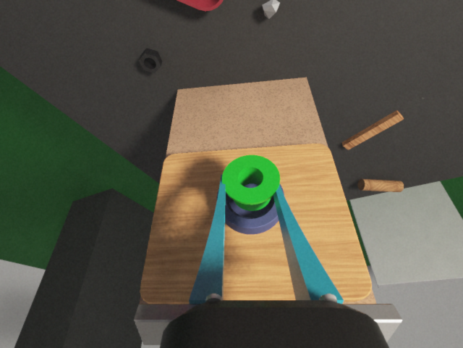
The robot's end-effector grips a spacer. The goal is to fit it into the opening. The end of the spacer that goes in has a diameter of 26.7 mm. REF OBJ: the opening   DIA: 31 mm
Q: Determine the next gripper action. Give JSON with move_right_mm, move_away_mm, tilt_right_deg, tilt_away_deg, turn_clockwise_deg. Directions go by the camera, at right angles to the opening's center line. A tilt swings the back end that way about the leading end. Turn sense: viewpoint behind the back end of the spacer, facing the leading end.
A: {"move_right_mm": -1.2, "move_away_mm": 1.2, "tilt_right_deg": 0, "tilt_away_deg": 0, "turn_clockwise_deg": 0}
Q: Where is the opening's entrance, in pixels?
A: (250, 196)
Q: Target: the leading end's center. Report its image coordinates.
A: (251, 193)
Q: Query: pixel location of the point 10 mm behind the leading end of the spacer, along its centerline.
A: (251, 185)
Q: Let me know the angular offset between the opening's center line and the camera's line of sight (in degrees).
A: 30
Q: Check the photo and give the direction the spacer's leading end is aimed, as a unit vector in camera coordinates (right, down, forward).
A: [0.10, 0.57, 0.82]
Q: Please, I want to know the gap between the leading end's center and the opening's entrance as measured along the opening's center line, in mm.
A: 5.6
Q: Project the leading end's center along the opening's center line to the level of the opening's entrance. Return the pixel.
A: (251, 197)
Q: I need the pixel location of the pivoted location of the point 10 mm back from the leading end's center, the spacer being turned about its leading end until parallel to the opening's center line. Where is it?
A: (251, 185)
